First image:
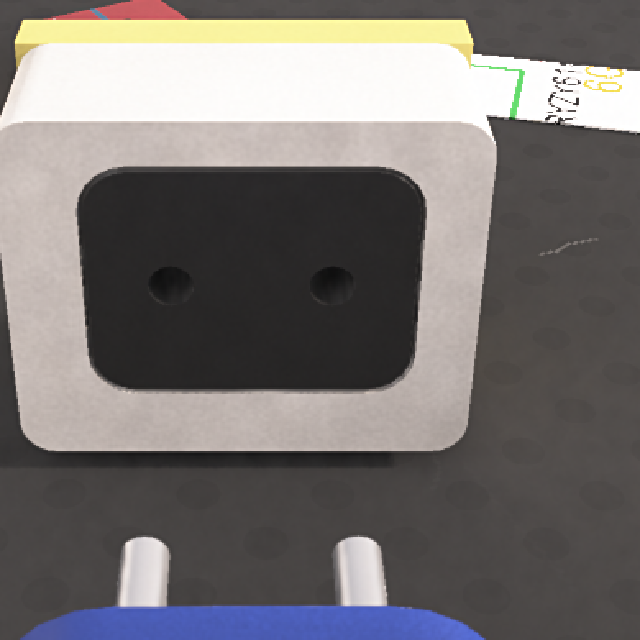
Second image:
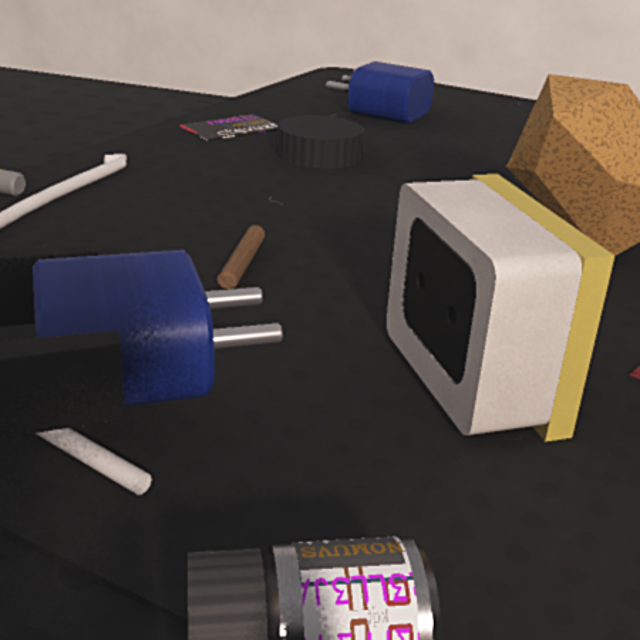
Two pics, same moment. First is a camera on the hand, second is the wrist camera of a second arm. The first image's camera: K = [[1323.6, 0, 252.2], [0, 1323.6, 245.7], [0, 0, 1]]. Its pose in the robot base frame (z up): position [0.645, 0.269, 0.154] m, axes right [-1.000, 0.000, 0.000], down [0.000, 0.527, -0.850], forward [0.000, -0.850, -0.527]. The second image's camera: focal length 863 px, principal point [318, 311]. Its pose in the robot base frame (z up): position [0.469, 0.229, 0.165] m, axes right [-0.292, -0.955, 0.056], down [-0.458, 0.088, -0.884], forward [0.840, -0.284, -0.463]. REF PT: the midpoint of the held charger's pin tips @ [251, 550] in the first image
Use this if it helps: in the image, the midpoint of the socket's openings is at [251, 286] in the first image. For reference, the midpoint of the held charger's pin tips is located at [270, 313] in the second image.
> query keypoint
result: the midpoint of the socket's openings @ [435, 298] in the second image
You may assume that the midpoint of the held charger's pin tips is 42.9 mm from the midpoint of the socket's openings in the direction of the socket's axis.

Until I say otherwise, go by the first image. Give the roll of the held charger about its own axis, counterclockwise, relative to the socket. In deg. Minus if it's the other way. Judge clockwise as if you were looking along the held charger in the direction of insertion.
0
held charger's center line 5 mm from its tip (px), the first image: [251, 591]
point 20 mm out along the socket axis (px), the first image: [251, 391]
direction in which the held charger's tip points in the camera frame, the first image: [0.00, -0.53, 0.85]
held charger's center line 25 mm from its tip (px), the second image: [165, 323]
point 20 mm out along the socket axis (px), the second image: [361, 305]
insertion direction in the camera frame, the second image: [0.95, -0.09, 0.28]
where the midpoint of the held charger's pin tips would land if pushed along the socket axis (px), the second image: [435, 298]
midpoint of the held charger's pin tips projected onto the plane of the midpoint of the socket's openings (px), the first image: [251, 286]

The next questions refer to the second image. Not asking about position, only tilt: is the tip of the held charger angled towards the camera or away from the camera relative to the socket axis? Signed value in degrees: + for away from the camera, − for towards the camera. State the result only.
0
